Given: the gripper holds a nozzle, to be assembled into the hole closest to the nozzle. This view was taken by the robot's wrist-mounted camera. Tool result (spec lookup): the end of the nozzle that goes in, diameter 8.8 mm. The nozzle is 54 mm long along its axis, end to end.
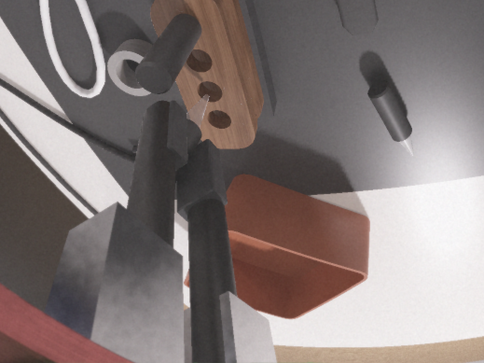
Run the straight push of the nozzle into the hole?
Not yet. Tilt the nozzle's back end 5.4 degrees right and 7.7 degrees to the near side, pivoting on its tip. Then slide it straight in.
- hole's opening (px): (209, 91)
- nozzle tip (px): (207, 95)
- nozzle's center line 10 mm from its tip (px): (197, 112)
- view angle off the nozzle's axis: 50.2 degrees
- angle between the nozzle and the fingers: 33.8 degrees
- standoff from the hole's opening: 3.8 mm
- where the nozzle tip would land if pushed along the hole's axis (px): (209, 90)
